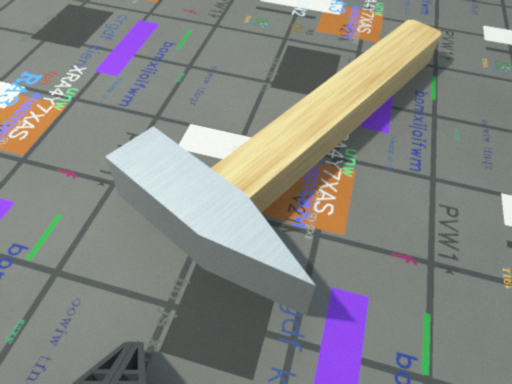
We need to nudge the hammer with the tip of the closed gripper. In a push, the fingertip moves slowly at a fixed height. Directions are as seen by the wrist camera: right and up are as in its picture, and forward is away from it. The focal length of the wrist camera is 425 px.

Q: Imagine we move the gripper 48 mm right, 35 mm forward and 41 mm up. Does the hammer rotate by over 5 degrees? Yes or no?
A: Yes
